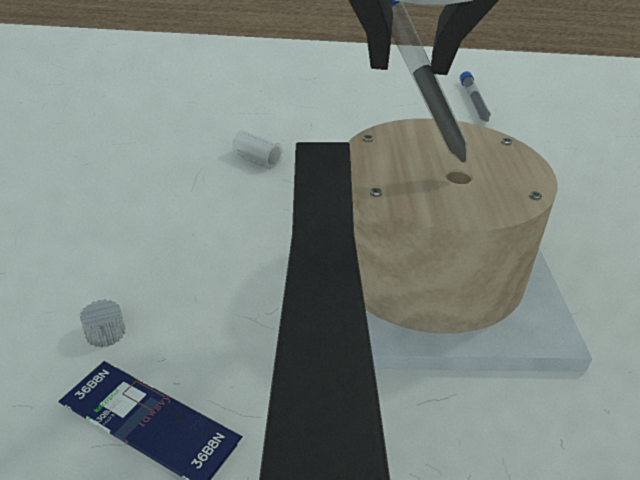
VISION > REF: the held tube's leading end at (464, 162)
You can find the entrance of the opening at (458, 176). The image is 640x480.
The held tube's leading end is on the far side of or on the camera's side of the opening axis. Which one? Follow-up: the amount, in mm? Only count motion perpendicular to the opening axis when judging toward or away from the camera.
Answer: camera's side, 1.3 mm
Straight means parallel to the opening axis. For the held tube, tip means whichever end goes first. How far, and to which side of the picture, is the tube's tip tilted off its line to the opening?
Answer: 31.5° to the right
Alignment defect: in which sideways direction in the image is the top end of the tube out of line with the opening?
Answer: Left
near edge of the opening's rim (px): (457, 182)
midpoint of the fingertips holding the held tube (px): (410, 60)
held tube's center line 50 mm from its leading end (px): (418, 64)
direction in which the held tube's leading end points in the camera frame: [0.49, 0.75, 0.45]
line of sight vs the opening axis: 59.8°
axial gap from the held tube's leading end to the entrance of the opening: 8.7 mm
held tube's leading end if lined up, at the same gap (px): (462, 160)
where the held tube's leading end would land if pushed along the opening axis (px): (461, 178)
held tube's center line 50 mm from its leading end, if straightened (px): (487, 53)
